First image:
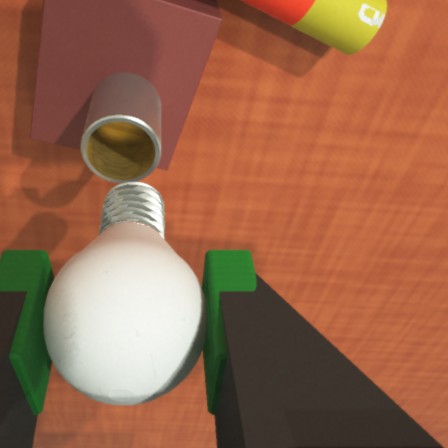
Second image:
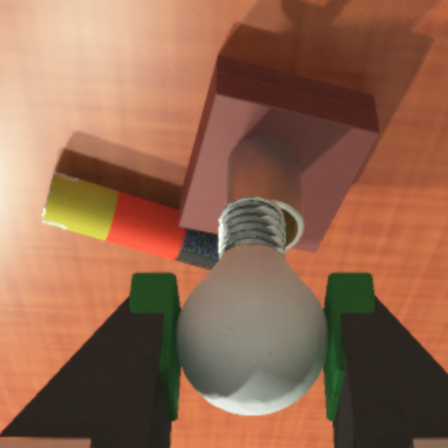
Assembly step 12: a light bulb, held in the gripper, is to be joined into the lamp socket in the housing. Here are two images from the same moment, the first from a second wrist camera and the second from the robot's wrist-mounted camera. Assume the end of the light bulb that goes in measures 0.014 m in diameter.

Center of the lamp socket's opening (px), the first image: x=121, y=152
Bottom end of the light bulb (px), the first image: x=134, y=203
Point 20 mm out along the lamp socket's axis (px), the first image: x=114, y=211
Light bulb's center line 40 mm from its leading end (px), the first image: x=123, y=364
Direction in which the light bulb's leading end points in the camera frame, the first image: [0.00, -0.67, 0.74]
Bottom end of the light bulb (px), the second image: x=252, y=218
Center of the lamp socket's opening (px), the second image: x=264, y=229
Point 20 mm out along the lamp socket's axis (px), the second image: x=265, y=298
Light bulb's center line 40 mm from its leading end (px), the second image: x=252, y=380
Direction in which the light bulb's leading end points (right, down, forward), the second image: [0.00, -0.83, 0.56]
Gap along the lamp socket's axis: 6.1 mm
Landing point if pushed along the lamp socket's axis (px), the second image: x=252, y=198
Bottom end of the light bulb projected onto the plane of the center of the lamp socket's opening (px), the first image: x=135, y=187

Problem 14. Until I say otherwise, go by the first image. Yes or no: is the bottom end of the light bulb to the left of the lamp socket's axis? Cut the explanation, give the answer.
No

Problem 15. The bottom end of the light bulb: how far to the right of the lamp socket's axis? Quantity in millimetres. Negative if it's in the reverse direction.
4.0

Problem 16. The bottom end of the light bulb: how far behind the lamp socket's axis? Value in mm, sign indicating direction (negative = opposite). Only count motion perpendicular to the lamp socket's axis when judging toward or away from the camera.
9.4

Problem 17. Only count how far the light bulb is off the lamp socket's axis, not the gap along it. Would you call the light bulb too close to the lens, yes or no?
No

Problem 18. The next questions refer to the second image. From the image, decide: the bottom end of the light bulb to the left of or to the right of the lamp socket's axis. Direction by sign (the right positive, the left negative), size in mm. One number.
-2.7

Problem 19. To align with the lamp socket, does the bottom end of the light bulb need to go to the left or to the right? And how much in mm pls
Right, 2.7 mm
